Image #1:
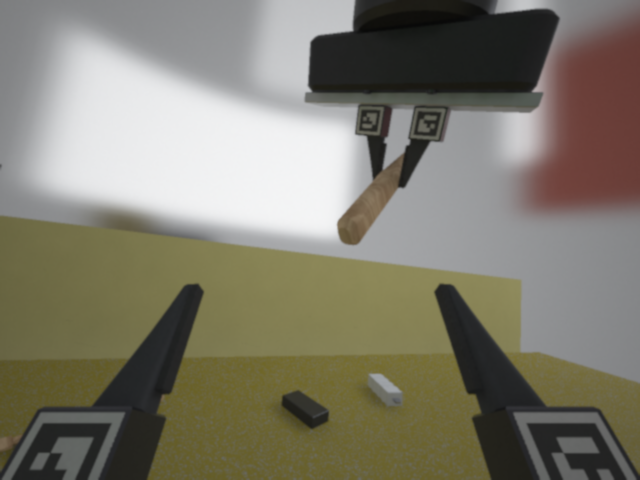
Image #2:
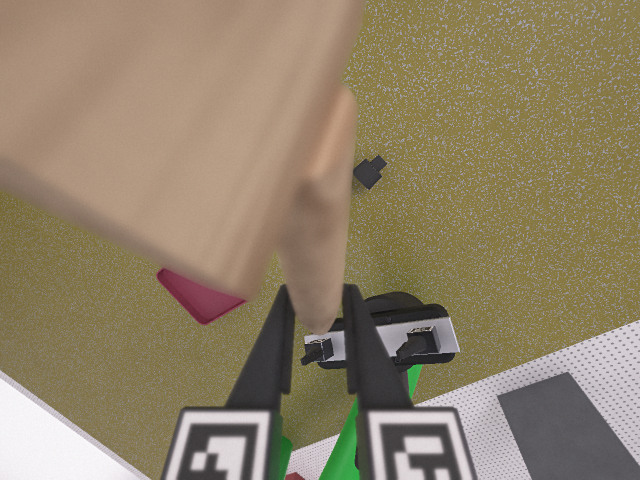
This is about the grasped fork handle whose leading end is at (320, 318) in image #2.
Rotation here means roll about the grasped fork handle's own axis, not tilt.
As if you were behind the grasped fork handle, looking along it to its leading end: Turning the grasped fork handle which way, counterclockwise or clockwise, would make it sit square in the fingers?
counterclockwise

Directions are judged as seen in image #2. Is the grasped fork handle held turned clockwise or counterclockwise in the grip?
clockwise

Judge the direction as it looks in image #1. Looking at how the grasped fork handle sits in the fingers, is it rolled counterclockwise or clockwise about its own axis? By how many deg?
counterclockwise, 17 deg
